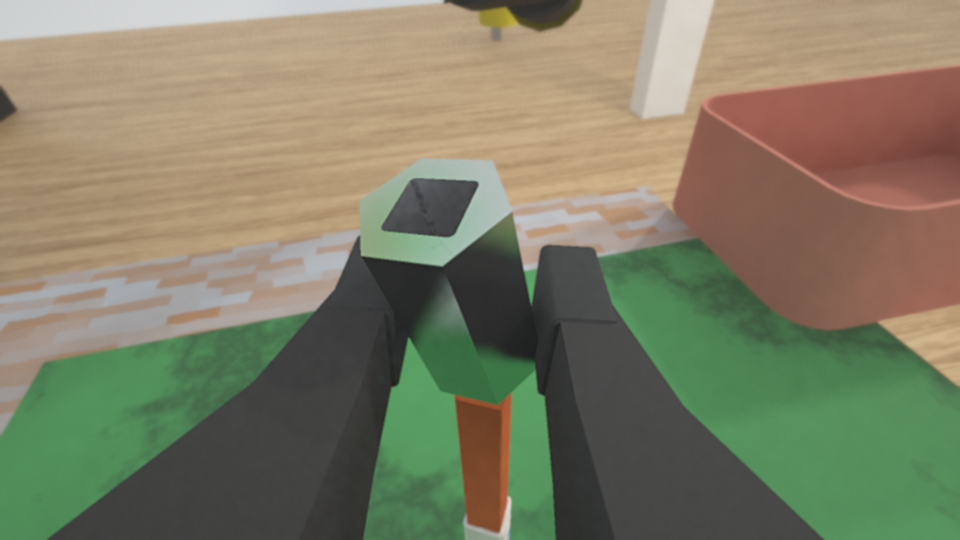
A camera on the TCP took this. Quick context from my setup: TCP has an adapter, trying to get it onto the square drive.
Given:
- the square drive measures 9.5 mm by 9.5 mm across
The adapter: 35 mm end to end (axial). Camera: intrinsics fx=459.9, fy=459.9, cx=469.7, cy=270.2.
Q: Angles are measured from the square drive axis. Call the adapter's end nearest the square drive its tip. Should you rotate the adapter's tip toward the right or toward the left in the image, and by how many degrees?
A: Toward the left, 10°
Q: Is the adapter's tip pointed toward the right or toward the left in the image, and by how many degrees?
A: Toward the right, 10°
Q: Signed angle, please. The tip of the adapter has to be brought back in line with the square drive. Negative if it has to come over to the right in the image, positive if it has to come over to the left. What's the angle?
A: 10°
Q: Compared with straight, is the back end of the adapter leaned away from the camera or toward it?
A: Toward the camera
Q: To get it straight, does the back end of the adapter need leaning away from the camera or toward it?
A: Away from the camera
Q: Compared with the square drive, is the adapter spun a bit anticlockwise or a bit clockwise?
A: clockwise
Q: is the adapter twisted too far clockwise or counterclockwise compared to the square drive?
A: clockwise
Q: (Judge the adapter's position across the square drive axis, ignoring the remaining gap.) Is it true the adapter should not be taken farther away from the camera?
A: No
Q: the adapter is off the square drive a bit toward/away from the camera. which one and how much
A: toward, 1.4 mm
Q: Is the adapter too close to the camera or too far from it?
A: Too close
